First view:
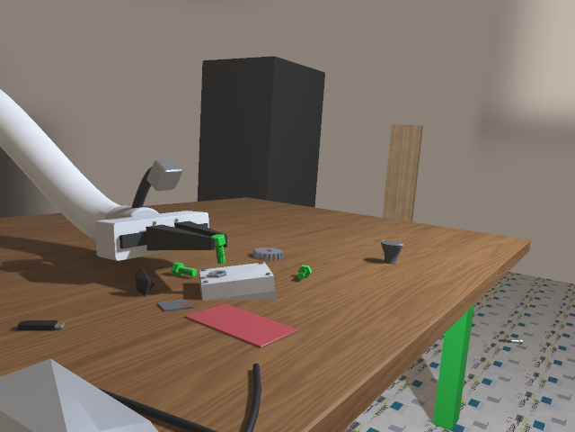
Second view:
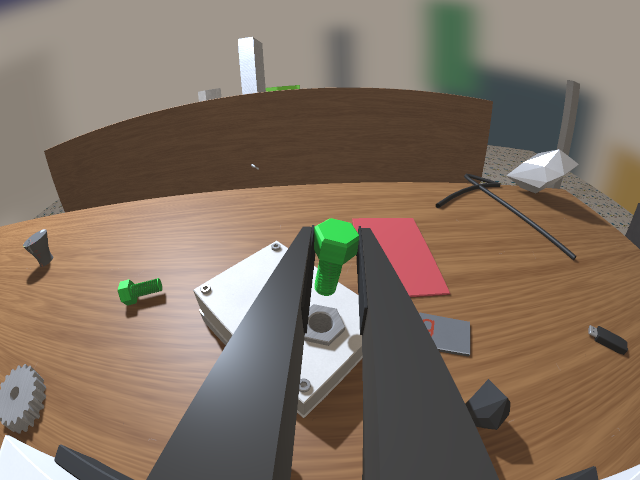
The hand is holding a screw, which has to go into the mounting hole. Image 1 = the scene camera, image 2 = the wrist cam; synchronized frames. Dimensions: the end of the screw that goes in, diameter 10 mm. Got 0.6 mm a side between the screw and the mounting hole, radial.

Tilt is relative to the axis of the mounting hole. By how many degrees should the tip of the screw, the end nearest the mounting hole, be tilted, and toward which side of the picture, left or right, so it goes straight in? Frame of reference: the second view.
5° to the right
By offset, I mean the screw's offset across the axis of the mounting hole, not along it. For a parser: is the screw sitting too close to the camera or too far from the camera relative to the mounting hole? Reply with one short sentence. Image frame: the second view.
It is too far from the camera.
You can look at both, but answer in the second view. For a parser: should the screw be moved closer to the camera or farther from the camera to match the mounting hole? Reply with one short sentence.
It should be moved closer to the camera.
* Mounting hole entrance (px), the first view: (217,272)
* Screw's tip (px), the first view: (221,262)
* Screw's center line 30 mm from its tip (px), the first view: (217,237)
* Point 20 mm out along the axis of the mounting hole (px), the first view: (216,256)
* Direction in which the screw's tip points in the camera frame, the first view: [0.12, 0.96, 0.25]
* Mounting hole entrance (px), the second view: (321,322)
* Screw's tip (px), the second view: (324,288)
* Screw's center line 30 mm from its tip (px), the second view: (337,234)
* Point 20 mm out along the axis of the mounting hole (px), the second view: (324,293)
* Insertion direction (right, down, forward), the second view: [-0.06, 0.78, 0.62]
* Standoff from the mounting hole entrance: 1.37 cm
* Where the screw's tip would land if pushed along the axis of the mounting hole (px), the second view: (322,306)
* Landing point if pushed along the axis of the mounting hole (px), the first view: (222,273)
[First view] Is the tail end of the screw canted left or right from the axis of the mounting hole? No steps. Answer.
Left
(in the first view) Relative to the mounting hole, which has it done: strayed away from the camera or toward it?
toward
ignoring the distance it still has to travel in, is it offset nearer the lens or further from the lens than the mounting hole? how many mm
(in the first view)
nearer the lens, 6.9 mm
